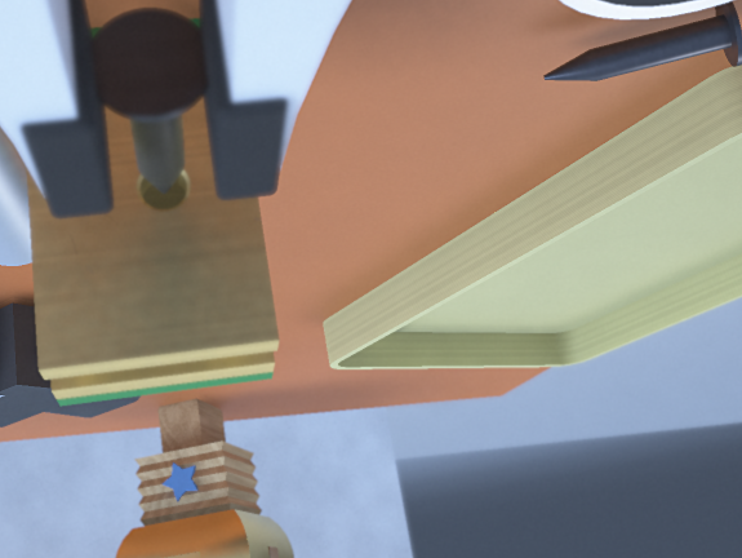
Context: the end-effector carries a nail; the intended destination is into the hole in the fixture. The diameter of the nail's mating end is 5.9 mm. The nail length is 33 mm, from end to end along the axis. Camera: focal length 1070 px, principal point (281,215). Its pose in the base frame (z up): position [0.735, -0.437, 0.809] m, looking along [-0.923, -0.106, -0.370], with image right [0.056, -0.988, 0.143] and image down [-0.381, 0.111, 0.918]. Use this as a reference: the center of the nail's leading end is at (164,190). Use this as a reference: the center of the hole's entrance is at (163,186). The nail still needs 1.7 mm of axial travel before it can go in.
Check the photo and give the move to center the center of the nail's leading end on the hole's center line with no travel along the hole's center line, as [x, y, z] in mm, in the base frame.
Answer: [0.0, 0.0, -1.3]
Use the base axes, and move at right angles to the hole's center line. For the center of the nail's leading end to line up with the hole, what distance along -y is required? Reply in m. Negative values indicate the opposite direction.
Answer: 0.0000
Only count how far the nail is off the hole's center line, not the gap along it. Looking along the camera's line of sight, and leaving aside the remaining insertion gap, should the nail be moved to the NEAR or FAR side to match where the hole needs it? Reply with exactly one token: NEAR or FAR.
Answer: FAR
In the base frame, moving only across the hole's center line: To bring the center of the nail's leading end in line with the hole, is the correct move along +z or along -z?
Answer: -z
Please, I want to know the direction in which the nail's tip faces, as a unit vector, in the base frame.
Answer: [-1.00, 0.00, 0.00]
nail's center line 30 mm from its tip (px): (151,76)
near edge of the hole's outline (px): (165,208)
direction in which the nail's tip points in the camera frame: [-0.06, 0.38, 0.92]
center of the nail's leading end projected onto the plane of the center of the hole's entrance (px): (164,195)
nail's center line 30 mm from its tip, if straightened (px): (151,76)
